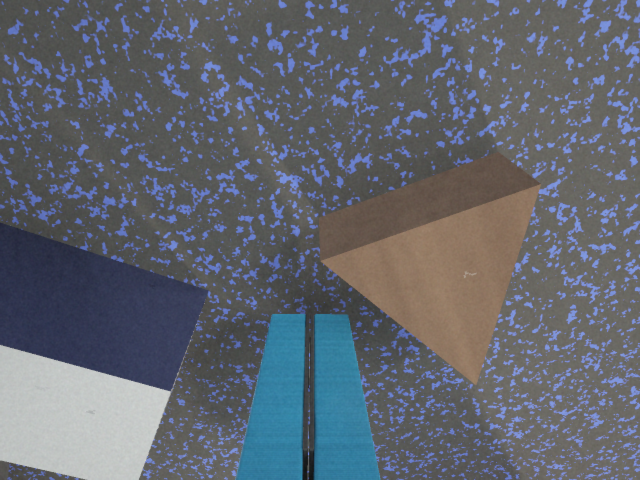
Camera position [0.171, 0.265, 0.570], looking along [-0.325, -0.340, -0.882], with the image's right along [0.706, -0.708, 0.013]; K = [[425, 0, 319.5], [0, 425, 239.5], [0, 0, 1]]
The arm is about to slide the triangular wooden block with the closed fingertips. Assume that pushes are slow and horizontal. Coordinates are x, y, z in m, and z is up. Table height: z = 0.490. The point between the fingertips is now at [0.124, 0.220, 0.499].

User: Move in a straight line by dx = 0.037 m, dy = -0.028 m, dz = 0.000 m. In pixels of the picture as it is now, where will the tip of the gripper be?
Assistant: [522, 324]

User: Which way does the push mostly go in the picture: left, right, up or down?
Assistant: right

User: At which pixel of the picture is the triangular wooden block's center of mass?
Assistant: [432, 260]

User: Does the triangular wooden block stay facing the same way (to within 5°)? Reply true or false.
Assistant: false

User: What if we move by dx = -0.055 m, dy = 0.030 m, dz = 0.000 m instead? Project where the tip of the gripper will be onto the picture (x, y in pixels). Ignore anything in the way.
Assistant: [57, 410]

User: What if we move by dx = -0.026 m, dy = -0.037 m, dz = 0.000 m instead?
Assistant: [340, 474]
